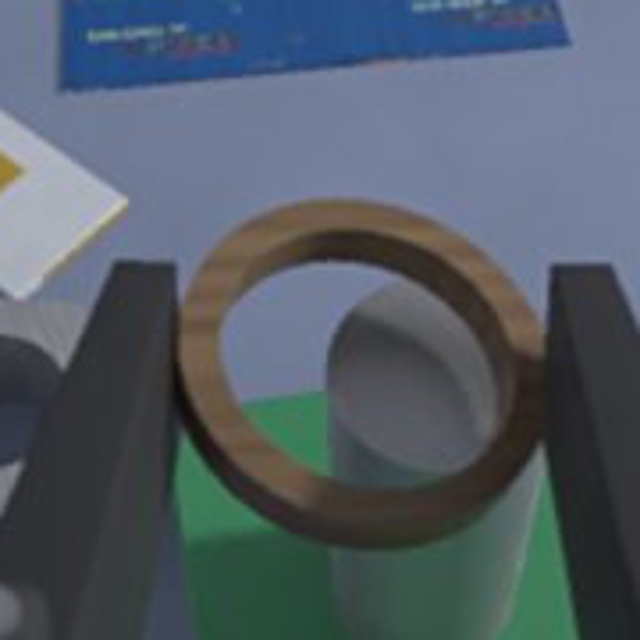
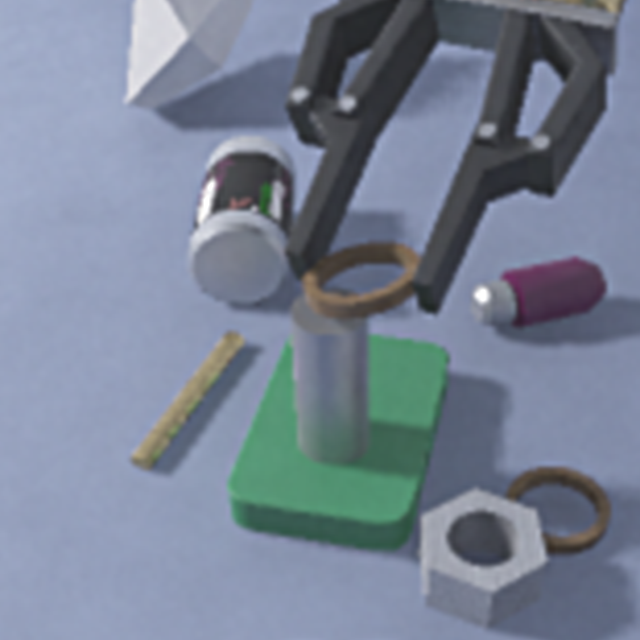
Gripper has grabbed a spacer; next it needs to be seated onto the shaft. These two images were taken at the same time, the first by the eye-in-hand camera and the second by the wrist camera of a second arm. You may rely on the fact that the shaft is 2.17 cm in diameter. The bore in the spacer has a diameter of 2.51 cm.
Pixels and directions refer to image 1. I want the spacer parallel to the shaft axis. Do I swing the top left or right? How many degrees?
Left, 14°
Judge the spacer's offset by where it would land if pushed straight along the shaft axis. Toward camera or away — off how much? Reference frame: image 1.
6 mm toward the camera.
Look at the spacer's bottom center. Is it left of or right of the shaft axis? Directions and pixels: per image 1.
Left
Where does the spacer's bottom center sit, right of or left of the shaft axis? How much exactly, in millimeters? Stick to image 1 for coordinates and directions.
Left, 8 mm
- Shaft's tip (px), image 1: (444, 368)
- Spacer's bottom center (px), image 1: (356, 382)
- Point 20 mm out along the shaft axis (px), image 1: (456, 234)
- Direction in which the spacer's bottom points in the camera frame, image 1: [-0.23, 0.65, 0.72]
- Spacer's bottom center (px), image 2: (365, 287)
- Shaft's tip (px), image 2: (330, 310)
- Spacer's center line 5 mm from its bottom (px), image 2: (361, 271)
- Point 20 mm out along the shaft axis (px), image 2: (328, 249)
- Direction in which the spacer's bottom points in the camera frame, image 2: [0.23, 0.72, 0.65]
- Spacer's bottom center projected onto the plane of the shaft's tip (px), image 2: (365, 306)
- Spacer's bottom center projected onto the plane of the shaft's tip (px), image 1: (356, 420)
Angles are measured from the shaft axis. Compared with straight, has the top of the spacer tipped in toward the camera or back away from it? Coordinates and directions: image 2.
It has tipped 6 degrees back away from the camera.
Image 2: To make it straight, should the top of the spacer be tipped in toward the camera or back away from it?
It should be tipped 6 degrees in toward the camera.
